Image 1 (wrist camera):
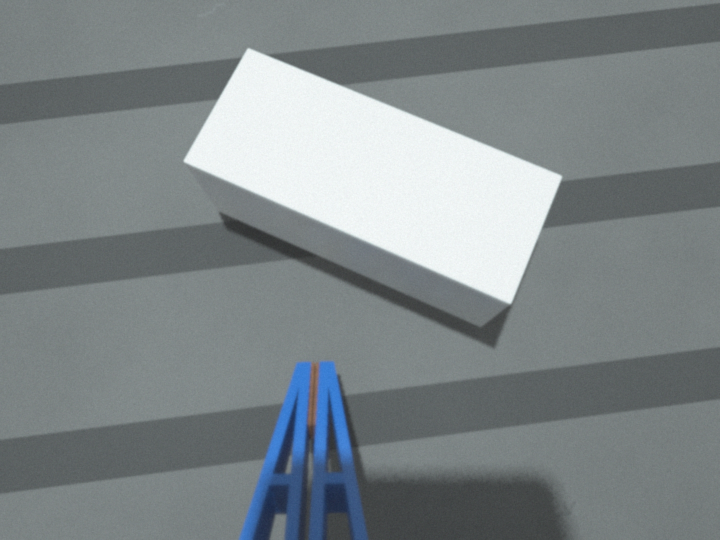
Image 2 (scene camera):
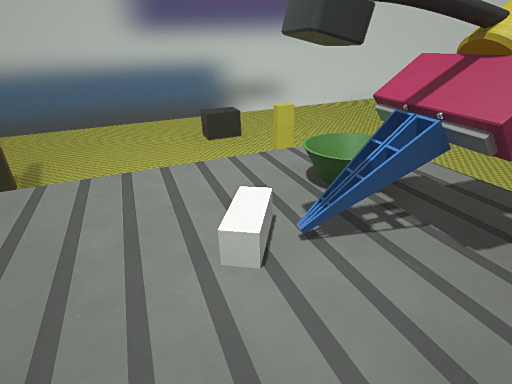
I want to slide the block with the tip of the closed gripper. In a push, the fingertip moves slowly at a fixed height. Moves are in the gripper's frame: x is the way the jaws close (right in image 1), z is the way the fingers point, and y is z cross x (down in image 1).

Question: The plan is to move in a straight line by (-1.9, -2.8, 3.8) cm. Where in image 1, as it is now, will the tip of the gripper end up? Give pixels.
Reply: (236, 173)

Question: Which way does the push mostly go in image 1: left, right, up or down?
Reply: up

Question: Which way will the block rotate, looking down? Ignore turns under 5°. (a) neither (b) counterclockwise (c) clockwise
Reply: c

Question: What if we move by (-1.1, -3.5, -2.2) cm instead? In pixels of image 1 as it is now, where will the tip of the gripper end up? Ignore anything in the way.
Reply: (225, 331)
